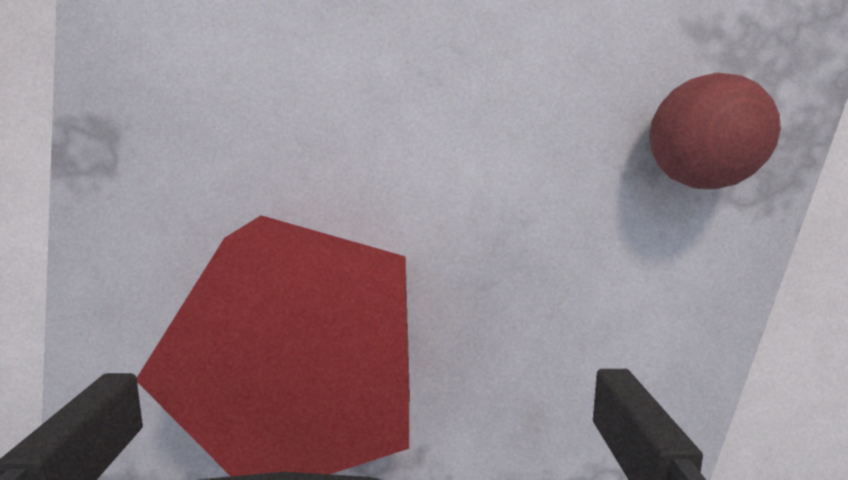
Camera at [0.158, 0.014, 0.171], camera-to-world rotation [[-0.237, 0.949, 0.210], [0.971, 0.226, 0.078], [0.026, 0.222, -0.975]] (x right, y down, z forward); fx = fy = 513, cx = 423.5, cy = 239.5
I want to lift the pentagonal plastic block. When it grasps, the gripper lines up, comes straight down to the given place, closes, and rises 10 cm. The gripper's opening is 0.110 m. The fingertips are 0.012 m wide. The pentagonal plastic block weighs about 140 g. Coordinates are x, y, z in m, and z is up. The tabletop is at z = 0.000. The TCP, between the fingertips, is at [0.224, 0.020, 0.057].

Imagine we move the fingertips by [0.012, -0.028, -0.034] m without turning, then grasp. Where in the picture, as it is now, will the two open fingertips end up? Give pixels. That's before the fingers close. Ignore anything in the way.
[100, 359] and [459, 355]

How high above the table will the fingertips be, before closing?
0.024 m

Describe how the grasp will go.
It's held firmly, and lifts cleanly.

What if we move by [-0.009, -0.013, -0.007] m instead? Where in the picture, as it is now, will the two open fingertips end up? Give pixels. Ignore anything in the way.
[104, 342] and [545, 339]

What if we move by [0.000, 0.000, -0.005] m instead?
[149, 390] and [586, 386]
